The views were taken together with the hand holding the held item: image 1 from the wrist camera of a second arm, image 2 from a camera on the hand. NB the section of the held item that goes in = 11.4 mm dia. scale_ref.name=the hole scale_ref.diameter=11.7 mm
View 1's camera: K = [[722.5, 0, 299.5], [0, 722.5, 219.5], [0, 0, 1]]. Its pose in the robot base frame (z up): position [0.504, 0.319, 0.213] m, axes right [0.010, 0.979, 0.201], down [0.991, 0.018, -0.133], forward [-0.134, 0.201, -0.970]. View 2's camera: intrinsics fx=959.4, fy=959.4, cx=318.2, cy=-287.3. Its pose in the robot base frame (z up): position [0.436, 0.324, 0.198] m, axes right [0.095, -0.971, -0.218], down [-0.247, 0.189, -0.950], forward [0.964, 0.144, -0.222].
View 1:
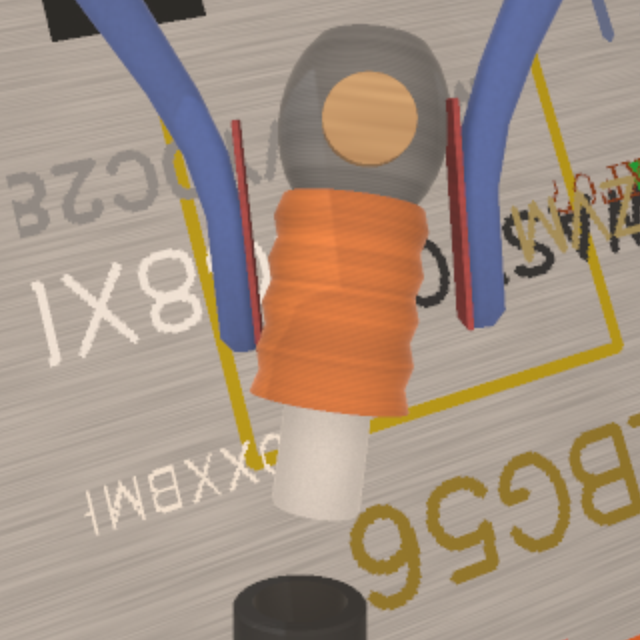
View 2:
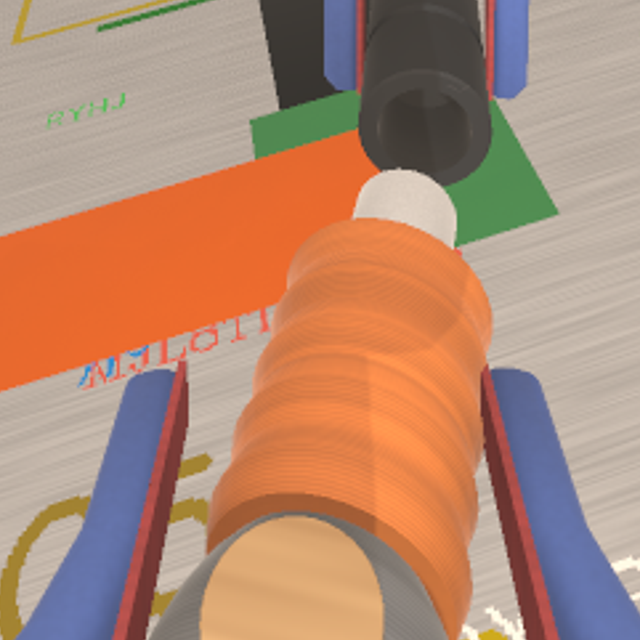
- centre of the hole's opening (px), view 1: (300, 600)
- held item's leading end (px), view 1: (315, 507)
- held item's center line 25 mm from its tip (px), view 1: (339, 313)
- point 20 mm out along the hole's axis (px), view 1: (300, 434)
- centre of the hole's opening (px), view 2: (424, 131)
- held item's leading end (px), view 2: (407, 210)
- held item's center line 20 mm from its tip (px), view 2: (375, 364)
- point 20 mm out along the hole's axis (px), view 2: (424, 253)
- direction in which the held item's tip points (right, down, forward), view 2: [0.24, -0.23, 0.94]
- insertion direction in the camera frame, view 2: [0.11, -0.20, 0.97]
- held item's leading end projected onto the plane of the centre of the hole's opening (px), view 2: (408, 152)
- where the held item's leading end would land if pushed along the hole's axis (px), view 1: (315, 589)

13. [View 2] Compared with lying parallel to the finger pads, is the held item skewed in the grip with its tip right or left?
right

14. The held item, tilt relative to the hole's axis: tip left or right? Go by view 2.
right

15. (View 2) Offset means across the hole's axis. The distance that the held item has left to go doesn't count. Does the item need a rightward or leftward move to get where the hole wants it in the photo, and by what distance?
Rightward, 2 mm

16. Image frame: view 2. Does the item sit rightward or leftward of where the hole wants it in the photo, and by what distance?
Leftward, 2 mm

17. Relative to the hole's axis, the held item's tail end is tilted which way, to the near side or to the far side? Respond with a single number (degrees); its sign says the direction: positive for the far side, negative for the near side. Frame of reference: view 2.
2

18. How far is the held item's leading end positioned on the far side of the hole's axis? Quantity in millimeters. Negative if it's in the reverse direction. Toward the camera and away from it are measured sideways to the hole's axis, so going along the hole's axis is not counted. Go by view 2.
3

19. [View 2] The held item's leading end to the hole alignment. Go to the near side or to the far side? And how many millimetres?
3 mm to the near side

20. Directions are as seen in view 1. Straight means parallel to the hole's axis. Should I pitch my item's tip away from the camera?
Yes.

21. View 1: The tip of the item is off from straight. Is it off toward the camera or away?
toward

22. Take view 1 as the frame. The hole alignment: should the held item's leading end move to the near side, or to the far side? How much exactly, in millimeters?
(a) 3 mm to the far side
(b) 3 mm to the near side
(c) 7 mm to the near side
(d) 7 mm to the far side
b
